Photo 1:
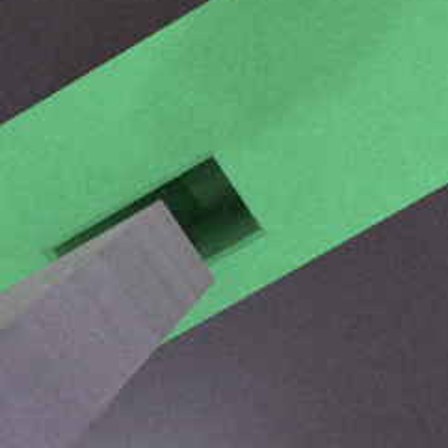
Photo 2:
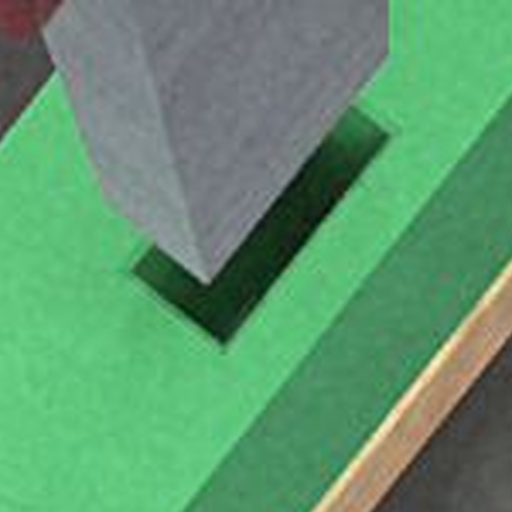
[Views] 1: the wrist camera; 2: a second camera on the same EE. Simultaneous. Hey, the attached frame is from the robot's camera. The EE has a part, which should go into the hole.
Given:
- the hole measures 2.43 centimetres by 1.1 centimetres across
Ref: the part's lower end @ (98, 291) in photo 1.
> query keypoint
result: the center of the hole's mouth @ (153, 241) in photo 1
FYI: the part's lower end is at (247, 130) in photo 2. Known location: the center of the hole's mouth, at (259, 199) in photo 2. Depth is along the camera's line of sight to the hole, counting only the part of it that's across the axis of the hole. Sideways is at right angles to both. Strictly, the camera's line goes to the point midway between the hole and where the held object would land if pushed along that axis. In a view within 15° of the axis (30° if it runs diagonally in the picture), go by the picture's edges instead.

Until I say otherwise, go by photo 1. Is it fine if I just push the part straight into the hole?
Yes. It's lined up and straight, so slide it straight in.

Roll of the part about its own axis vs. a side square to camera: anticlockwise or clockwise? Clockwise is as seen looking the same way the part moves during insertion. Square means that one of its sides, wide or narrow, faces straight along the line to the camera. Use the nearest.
Clockwise

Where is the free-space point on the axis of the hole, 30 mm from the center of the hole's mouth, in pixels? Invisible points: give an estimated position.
(7, 375)

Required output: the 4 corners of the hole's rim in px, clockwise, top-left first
(48, 251), (209, 157), (259, 231), (99, 322)

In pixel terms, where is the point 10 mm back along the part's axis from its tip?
(48, 337)

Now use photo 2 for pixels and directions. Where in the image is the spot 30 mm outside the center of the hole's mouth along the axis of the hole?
(228, 18)

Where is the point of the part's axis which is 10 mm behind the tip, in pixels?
(236, 66)

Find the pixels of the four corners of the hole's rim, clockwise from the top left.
(296, 55), (391, 131), (223, 343), (128, 267)

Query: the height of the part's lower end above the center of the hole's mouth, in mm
13.2 mm

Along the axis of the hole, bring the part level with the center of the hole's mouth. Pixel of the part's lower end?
(259, 200)

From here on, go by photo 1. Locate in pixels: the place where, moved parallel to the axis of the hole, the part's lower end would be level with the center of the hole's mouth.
(153, 241)

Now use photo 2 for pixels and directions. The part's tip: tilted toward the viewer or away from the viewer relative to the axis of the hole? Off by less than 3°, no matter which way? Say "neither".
neither

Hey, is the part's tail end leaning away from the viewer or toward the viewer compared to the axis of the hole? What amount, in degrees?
0°
